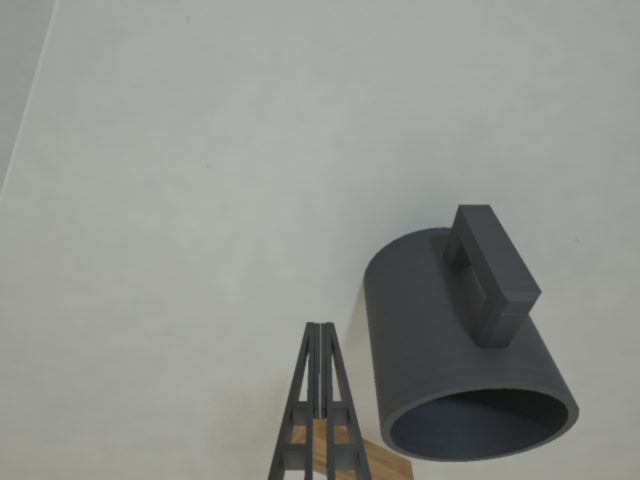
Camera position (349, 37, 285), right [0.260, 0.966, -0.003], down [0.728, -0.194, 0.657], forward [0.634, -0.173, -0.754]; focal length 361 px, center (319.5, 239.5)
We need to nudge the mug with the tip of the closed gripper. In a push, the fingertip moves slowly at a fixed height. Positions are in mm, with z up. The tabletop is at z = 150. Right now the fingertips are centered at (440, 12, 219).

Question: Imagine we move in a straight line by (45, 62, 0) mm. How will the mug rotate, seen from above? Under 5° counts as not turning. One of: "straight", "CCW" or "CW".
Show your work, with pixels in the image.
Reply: The push goes from (320, 328) to (518, 373).
In the image, it goes mostly right.
The center of mass is at (448, 322). Projected to the push's height, it's at (471, 396).
The push's line passes above the center of mass.
Pushing right, above the center of mass, turns it clockwise.
Answer: CW

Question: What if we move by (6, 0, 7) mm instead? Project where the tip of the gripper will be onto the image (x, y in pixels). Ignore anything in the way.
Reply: (325, 357)

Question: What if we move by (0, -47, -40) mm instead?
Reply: (211, 264)
